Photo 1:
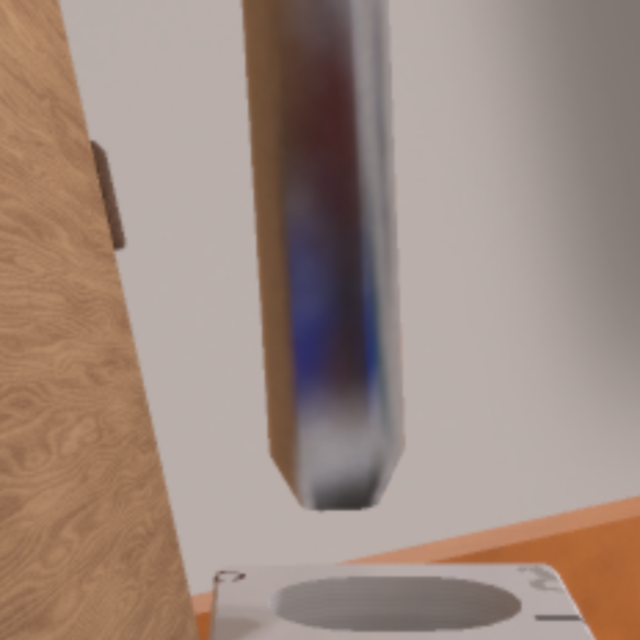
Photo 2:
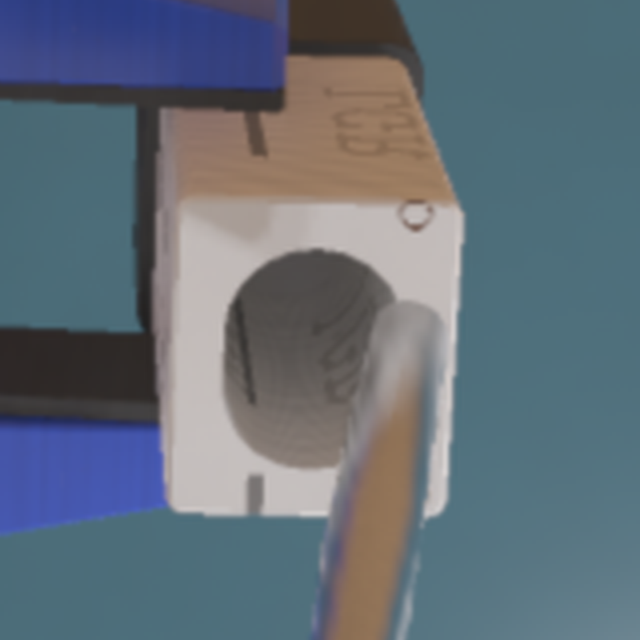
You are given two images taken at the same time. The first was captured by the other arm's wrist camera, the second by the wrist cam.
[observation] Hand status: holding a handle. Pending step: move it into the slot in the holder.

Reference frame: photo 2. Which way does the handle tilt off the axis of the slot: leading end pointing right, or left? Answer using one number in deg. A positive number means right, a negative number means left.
9
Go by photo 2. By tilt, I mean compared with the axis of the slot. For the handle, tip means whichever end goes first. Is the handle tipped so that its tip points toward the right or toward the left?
Its tip points toward the right.
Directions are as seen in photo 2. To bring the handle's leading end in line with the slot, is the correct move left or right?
Left
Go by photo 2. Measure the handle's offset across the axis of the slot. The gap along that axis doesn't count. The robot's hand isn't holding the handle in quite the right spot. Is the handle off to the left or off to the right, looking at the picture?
It's off to the right.
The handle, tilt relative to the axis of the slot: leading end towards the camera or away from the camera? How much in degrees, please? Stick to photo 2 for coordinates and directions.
6 degrees away
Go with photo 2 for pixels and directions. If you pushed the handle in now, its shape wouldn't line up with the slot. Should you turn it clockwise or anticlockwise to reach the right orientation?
Turn it anticlockwise.
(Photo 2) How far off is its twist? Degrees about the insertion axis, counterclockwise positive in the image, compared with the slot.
-4
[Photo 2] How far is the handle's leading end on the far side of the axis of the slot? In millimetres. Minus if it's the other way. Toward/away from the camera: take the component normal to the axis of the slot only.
-1.7
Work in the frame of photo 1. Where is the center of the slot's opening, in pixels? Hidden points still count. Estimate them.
[394, 602]
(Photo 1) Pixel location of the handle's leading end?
[339, 501]
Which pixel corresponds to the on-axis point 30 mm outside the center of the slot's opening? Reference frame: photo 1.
[397, 165]
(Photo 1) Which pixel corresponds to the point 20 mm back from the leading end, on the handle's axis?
[326, 231]
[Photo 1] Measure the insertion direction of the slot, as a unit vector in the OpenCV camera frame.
[0.00, 0.99, 0.14]
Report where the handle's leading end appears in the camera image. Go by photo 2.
[409, 347]
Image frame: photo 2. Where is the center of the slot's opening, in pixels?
[312, 360]
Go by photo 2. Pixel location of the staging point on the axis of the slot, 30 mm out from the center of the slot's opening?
[351, 547]
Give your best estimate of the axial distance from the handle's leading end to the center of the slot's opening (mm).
5.7
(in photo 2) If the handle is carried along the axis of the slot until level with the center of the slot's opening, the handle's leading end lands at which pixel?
[400, 317]
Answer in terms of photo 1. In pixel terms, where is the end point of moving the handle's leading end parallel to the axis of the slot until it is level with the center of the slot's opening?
[339, 578]
